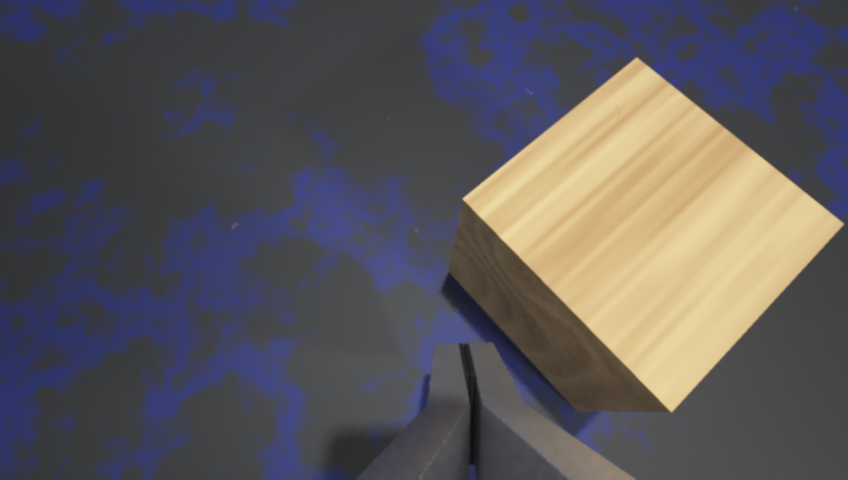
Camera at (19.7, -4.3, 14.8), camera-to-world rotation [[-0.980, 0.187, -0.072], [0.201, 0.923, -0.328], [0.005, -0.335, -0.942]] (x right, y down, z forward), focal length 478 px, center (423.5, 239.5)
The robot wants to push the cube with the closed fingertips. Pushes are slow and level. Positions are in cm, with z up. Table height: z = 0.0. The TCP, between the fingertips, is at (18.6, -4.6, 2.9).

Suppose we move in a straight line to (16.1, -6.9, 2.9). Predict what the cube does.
It slides, and turns clockwise by about 15° (seen from above).
